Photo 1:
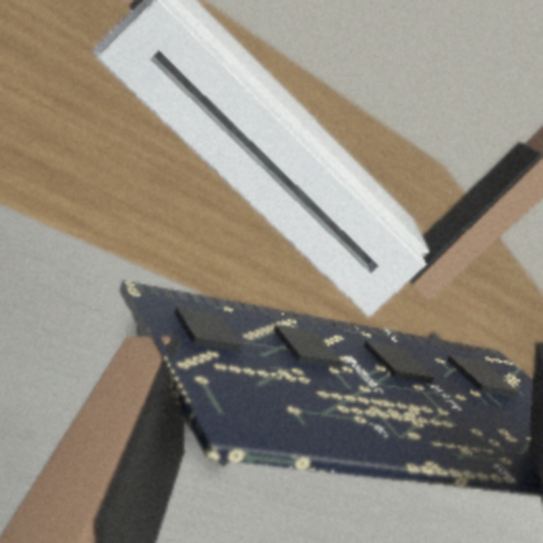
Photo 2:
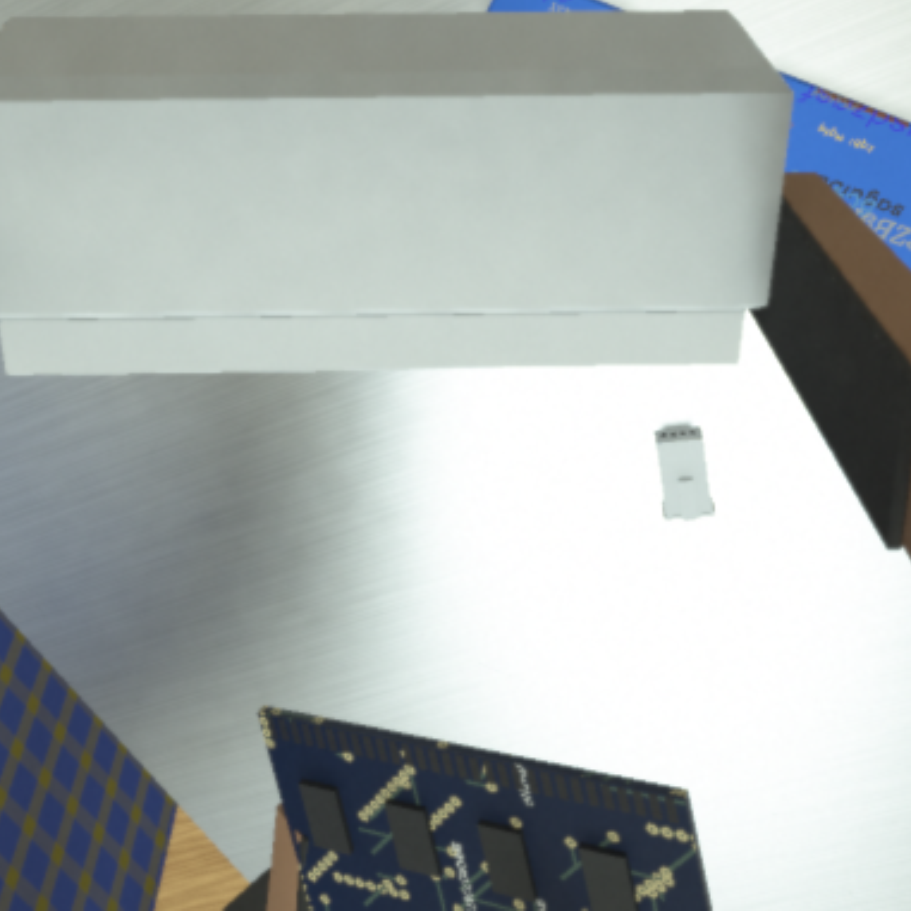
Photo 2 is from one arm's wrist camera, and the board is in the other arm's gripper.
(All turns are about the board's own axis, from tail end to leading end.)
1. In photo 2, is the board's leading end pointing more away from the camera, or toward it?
Toward
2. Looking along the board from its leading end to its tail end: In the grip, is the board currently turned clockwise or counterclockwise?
Counterclockwise
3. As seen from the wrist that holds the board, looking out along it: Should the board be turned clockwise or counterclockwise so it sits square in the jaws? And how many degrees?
19 deg counterclockwise
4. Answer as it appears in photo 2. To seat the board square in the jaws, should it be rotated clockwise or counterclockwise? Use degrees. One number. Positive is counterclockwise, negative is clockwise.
-19
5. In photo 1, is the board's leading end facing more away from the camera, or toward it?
Away
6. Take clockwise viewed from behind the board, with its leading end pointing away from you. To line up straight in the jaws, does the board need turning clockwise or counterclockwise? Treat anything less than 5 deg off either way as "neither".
Counterclockwise
